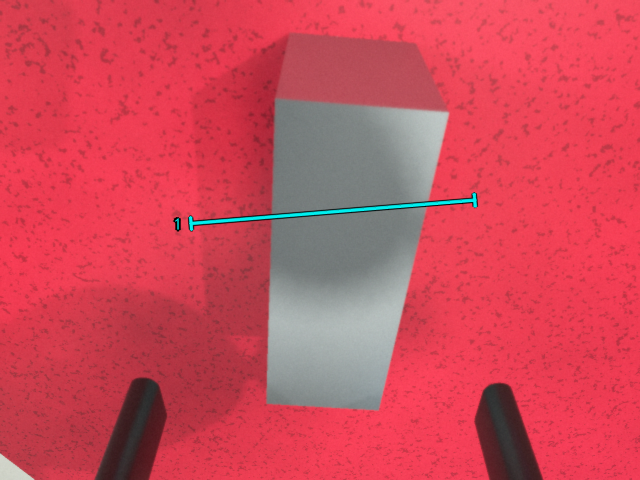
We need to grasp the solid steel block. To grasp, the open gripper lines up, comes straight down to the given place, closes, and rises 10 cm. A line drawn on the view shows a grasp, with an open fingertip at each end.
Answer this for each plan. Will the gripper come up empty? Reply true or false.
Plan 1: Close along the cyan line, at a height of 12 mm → false
